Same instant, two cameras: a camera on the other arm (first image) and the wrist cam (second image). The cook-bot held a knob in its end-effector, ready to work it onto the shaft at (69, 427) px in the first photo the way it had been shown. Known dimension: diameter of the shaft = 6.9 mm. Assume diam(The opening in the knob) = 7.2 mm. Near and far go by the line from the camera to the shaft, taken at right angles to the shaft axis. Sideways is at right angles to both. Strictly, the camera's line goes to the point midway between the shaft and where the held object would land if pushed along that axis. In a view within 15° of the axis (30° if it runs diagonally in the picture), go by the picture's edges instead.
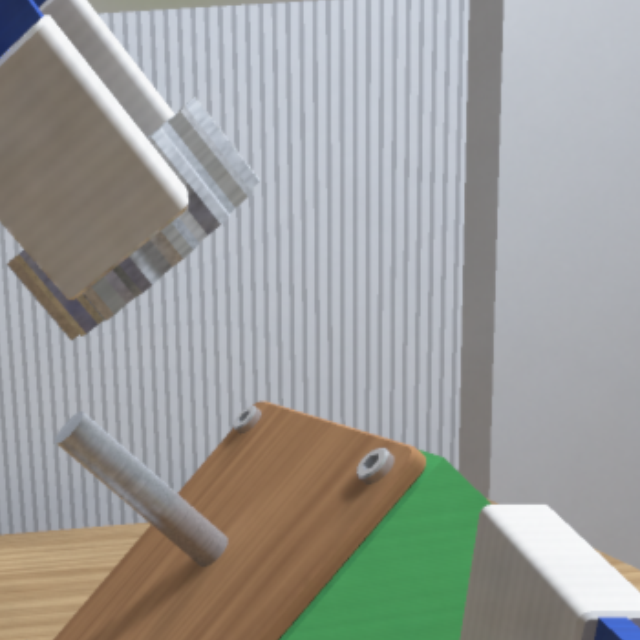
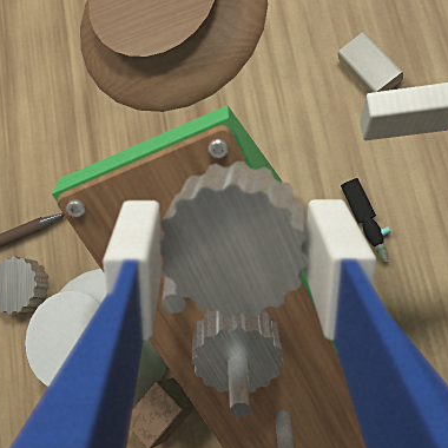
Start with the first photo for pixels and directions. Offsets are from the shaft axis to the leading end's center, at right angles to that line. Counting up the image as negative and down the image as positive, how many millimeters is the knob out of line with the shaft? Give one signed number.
-28 mm

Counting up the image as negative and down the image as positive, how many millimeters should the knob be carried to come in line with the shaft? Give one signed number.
+28 mm

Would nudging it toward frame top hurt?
Yes

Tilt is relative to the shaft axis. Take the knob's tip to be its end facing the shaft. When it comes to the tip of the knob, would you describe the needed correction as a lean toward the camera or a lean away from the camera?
Away

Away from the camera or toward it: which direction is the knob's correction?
Away from the camera.

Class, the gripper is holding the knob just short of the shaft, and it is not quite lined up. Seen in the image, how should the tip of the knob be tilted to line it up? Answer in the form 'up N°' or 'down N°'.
up 8°

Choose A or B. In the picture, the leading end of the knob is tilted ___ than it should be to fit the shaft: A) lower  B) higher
A

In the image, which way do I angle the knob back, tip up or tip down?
Tip up
